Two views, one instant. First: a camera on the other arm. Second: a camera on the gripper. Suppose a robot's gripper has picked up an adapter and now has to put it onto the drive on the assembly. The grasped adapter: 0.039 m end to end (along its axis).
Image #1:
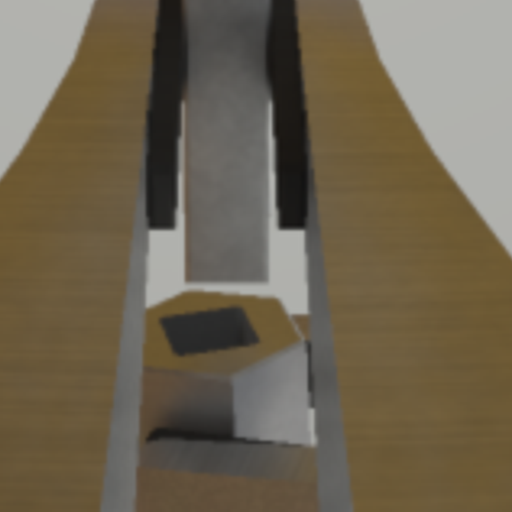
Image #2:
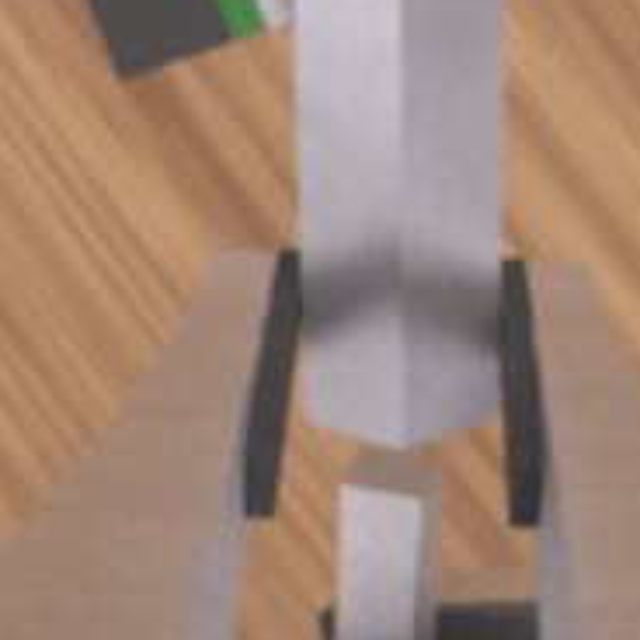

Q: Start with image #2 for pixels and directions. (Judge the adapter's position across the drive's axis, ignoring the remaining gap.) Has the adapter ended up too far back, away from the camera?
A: Yes

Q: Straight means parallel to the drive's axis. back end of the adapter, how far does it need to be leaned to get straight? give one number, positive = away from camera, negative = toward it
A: +2.4°

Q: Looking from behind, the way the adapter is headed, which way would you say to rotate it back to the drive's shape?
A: Counterclockwise.

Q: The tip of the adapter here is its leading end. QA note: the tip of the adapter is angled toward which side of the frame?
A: Right

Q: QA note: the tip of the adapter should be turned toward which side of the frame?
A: Left
